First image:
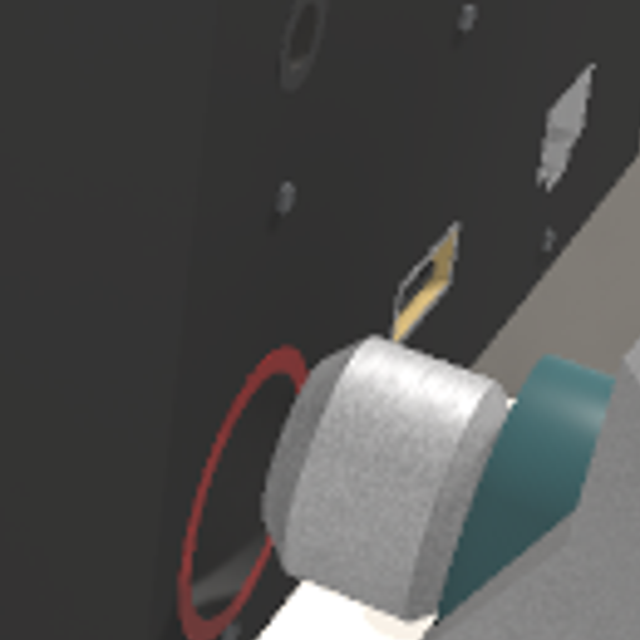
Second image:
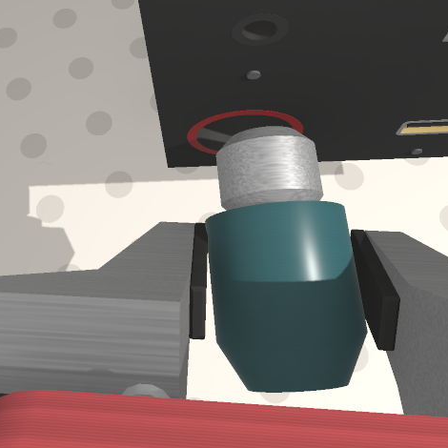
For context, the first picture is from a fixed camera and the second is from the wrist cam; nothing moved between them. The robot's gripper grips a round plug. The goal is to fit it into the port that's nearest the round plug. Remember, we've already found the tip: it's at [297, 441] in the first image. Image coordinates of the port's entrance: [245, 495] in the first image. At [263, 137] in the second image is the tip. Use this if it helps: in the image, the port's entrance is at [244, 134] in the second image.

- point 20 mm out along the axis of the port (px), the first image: [523, 593]
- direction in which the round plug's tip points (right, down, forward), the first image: [-0.87, -0.31, 0.37]
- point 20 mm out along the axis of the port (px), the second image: [253, 242]
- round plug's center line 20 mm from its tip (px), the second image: [278, 252]
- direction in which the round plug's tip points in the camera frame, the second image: [-0.07, -0.92, 0.38]
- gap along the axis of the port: 2 mm
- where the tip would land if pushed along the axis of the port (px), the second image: [261, 126]
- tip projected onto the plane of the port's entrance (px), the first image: [267, 431]

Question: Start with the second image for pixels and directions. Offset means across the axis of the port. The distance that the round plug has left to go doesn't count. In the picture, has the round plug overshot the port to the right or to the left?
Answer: It has overshot to the right.

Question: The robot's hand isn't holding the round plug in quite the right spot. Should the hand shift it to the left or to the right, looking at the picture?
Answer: It should shift it to the left.

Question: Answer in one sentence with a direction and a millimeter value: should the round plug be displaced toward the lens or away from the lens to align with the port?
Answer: It should be displaced 3 mm away from the lens.

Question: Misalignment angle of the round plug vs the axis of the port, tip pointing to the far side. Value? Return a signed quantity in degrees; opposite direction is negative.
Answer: -5

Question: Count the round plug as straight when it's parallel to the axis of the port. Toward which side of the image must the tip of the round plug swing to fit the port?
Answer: Right

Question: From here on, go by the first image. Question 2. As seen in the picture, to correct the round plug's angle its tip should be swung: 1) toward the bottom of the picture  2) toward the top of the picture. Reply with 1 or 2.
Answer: 1

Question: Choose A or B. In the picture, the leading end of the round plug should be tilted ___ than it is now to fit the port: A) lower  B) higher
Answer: A
